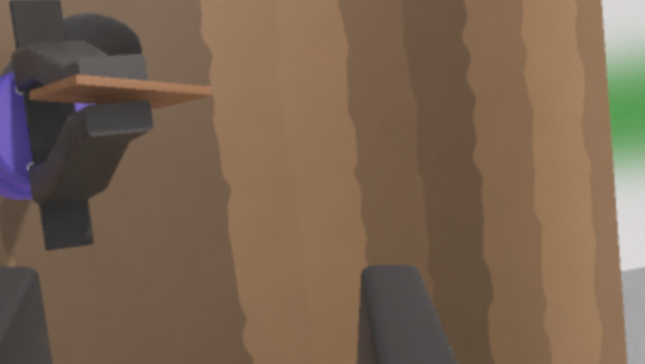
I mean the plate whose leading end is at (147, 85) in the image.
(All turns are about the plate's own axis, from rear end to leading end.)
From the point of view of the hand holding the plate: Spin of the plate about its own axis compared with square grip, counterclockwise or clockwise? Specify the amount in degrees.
counterclockwise, 6.5°
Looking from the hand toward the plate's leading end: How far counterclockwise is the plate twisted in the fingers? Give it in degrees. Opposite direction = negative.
6.5
